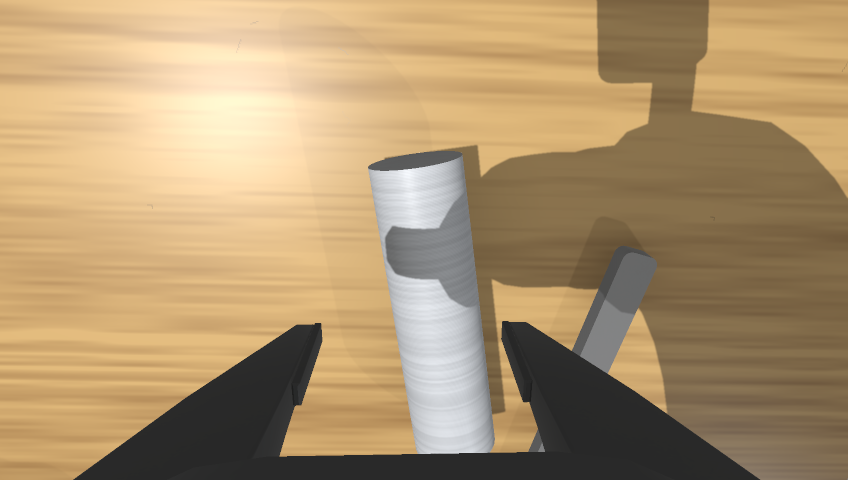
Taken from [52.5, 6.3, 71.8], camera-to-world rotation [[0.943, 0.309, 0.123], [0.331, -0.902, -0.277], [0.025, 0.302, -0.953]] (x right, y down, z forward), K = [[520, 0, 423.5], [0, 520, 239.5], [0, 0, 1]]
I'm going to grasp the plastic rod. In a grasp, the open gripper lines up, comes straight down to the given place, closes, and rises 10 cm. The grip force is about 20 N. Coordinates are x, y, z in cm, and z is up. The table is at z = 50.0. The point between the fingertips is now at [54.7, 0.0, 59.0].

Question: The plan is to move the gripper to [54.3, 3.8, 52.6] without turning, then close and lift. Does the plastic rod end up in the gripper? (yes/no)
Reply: no
